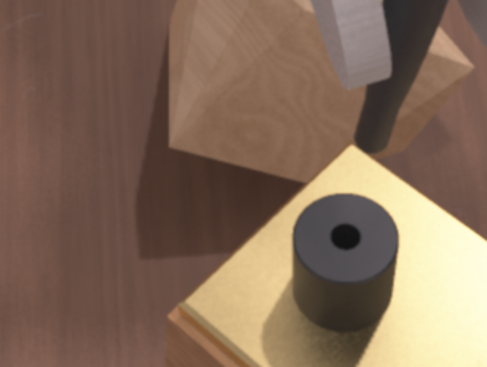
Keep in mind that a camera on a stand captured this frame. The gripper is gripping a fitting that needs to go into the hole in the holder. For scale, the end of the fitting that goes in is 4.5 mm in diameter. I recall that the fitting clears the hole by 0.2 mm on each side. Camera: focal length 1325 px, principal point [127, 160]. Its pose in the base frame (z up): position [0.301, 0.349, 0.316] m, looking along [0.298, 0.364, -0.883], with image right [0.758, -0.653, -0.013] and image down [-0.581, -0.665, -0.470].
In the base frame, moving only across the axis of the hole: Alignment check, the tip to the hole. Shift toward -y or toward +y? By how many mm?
+y, 7 mm
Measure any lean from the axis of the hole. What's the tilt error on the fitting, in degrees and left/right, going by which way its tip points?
8° left
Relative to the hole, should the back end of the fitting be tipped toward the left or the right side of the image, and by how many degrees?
Toward the left side, 8 degrees
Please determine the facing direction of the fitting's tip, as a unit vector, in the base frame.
[-0.11, -0.06, -0.99]
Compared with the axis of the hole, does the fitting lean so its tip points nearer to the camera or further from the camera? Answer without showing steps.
nearer
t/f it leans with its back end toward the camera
false
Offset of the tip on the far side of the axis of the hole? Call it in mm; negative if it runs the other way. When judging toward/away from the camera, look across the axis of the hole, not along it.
-8
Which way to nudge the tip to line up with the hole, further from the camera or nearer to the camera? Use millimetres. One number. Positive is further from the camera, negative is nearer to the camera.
8
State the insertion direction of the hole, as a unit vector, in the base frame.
[0.01, -0.13, -0.99]
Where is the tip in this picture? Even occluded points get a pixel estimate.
[369, 142]
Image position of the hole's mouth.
[345, 236]
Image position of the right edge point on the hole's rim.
[361, 238]
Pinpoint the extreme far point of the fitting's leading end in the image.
[370, 131]
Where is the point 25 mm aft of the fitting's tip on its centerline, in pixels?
[410, 15]
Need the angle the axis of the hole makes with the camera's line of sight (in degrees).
30 degrees
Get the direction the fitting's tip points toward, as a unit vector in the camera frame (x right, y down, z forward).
[-0.03, 0.57, 0.82]
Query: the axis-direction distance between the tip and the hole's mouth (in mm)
38 mm
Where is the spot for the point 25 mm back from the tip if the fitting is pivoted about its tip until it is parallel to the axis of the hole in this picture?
[380, 19]
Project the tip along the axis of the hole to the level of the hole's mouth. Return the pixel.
[358, 281]
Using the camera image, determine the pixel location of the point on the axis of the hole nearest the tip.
[355, 92]
